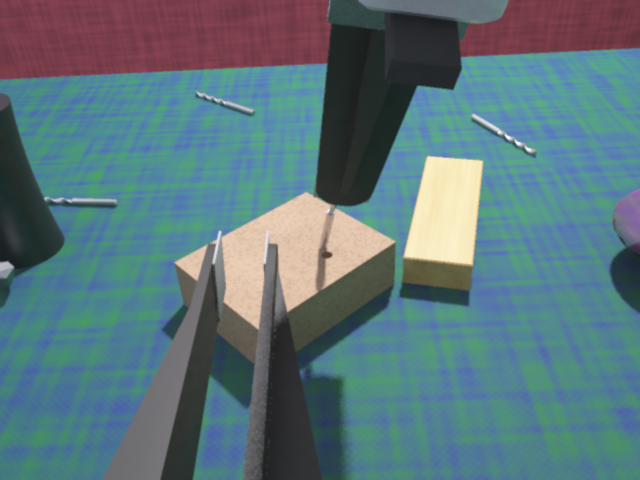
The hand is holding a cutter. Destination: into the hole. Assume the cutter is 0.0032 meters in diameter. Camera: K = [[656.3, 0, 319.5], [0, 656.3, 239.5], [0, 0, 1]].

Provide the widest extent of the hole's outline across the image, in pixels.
11

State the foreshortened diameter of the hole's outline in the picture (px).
7

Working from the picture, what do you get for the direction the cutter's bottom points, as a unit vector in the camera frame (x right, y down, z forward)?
[-0.12, 0.53, 0.84]

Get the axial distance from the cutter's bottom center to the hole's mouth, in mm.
0.7

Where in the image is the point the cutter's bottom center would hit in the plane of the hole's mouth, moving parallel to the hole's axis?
[323, 247]

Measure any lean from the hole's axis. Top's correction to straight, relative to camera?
21.5° away from the camera.

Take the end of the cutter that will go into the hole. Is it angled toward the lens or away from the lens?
Away from the lens

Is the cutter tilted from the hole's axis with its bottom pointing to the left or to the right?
left

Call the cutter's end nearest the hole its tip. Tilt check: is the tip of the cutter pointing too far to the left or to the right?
left

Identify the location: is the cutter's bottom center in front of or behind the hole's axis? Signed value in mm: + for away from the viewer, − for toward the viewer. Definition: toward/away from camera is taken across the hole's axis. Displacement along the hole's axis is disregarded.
5.3
